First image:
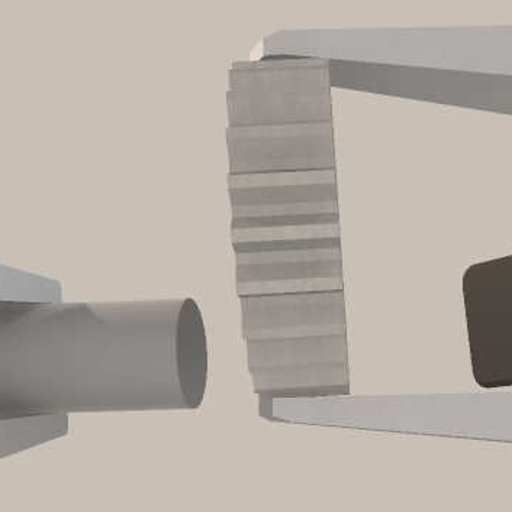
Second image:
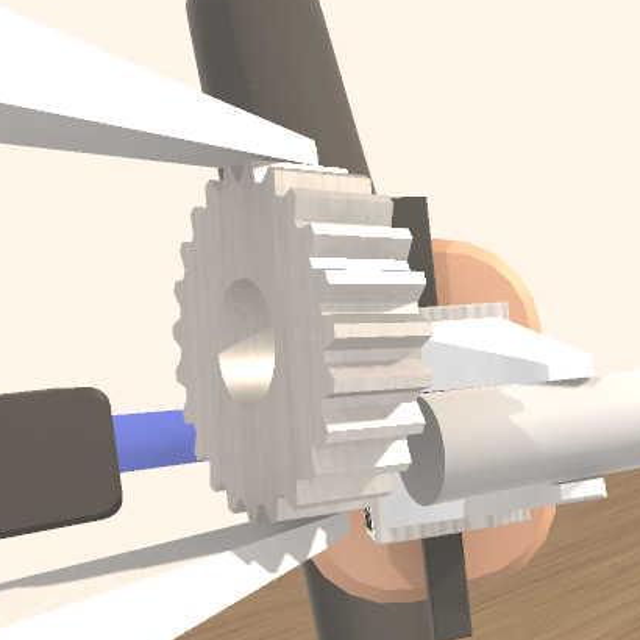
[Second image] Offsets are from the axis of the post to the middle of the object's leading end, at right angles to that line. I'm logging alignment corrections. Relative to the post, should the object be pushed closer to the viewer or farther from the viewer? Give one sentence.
It should be pushed closer to the viewer.
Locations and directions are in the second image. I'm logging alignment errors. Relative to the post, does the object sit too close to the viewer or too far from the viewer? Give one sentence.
It sits too far from the viewer.
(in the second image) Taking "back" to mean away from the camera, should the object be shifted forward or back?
forward
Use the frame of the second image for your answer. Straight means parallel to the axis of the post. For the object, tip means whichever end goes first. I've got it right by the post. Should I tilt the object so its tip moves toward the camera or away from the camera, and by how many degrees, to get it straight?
Tip toward the camera, 7°
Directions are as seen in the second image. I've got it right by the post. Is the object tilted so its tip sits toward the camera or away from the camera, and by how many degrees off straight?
Tip away from the camera, 7°
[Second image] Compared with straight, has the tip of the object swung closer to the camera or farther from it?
farther
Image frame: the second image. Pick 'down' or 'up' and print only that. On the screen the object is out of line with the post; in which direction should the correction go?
down
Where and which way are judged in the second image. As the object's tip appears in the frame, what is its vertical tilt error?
Tip tilted down
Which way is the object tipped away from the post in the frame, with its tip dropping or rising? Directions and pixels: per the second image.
dropping
